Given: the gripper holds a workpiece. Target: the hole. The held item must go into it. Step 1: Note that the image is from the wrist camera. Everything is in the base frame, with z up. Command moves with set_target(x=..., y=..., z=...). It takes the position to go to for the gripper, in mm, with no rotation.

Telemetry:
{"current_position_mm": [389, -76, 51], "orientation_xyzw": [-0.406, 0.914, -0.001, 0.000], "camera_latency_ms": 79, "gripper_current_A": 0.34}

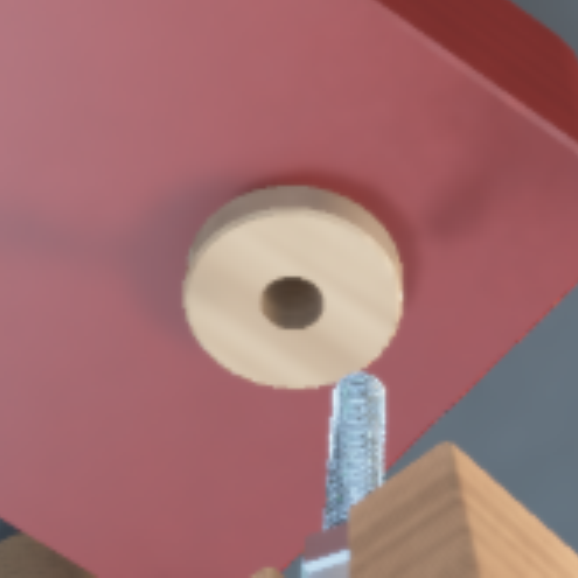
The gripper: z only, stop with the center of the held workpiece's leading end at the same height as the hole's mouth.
set_target(x=389, y=-76, z=42)
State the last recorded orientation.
[-0.406, 0.914, -0.001, 0.000]
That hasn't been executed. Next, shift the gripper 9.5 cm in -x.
set_target(x=294, y=-76, z=51)
